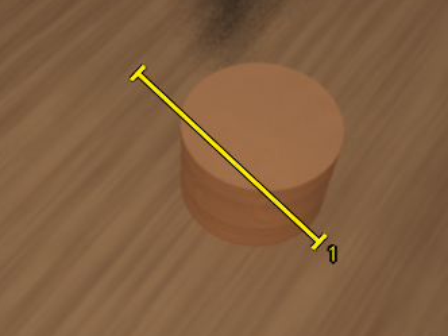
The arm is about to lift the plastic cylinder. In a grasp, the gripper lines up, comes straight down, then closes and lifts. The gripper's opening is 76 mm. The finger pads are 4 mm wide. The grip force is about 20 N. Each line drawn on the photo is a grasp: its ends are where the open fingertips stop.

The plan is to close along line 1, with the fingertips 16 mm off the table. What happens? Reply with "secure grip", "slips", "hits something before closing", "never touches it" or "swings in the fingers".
secure grip
